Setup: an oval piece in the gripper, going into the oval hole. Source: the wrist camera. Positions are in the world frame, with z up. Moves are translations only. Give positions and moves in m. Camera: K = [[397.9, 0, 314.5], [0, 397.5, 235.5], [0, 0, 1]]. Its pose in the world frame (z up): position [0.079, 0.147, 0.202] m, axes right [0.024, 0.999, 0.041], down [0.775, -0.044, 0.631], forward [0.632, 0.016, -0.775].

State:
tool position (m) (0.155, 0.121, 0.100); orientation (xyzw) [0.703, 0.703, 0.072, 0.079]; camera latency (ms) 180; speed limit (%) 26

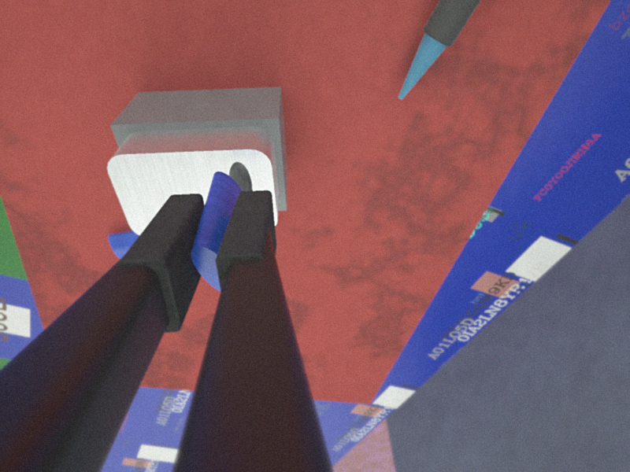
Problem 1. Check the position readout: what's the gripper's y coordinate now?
0.121 m
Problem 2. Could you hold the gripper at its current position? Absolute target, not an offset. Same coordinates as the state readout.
(0.155, 0.121, 0.100)
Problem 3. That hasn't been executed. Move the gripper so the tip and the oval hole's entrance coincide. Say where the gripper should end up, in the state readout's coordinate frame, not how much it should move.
(0.164, 0.121, 0.078)
